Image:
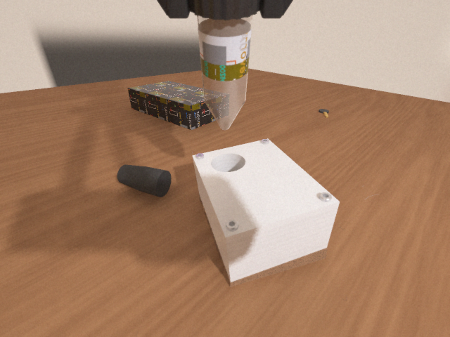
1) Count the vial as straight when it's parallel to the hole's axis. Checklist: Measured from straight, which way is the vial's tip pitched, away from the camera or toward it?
The tip is pitched 17° away from the camera.
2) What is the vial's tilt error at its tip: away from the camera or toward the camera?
The tip is off by 17° away from the camera.
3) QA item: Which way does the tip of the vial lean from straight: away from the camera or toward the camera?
The tip leans 17° away from the camera.
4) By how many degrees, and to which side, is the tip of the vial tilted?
4° to the left
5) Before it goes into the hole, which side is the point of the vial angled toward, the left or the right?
It's angled toward the left.
